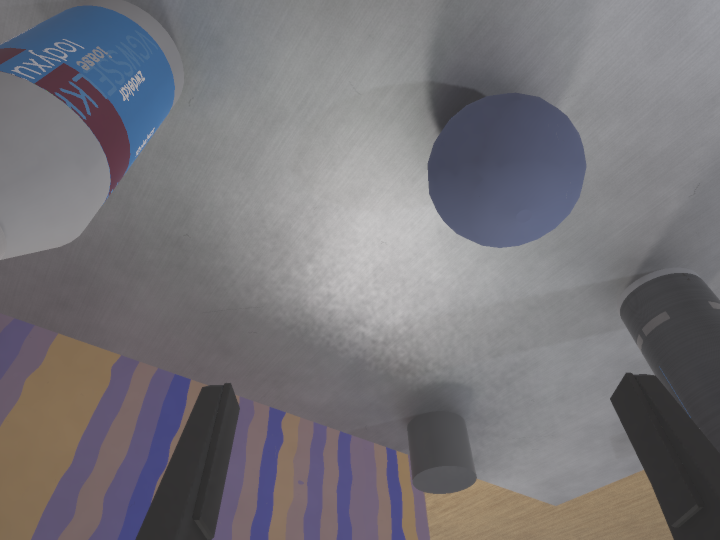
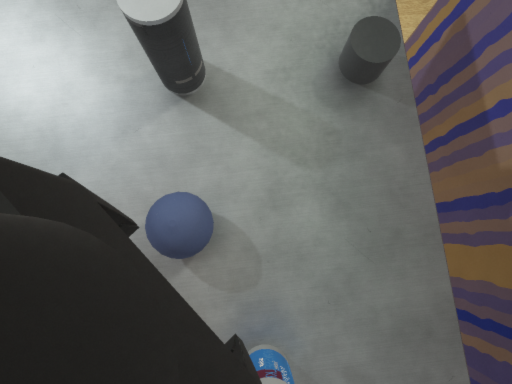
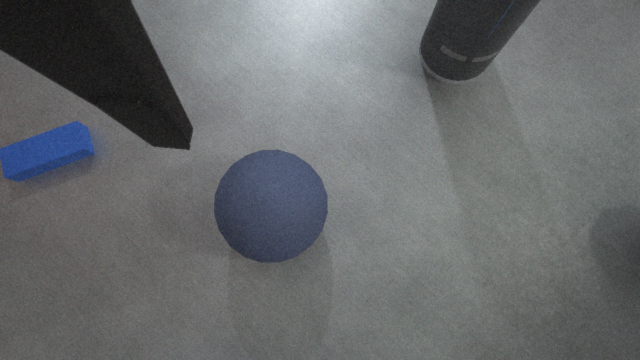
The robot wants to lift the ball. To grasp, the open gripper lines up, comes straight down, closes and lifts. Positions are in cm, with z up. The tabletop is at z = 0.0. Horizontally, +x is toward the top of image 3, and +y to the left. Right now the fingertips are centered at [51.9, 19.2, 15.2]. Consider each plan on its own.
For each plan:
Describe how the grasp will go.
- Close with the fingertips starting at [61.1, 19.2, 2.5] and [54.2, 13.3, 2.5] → It's held firmly, and lifts cleanly.
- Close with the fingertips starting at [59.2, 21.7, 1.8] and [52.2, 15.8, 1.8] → It's held firmly, and lifts cleanly.
